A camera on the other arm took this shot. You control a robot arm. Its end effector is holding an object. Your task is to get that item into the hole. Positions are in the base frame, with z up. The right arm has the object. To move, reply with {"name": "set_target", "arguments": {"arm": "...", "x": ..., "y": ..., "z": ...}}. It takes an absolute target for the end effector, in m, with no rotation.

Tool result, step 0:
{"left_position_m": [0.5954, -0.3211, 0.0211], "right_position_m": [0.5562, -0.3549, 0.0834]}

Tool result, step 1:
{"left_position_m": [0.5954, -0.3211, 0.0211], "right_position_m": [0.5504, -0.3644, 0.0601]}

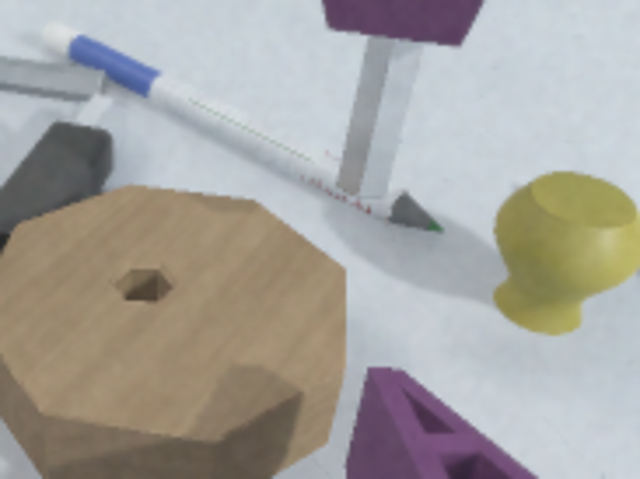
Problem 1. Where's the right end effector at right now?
[0.5504, -0.3644, 0.0601]

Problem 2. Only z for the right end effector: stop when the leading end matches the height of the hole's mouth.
{"name": "set_target", "arguments": {"arm": "right", "x": 0.5504, "y": -0.3644, "z": 0.0457}}

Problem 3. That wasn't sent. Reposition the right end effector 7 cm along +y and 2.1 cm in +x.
{"name": "set_target", "arguments": {"arm": "right", "x": 0.5714, "y": -0.2944, "z": 0.0601}}
